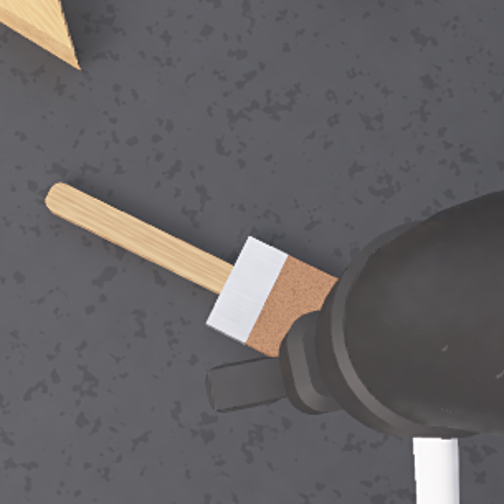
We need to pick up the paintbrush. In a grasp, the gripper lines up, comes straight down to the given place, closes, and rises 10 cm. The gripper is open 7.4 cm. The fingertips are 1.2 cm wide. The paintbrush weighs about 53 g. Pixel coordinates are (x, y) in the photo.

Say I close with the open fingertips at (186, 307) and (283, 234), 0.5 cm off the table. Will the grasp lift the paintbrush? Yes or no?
Yes
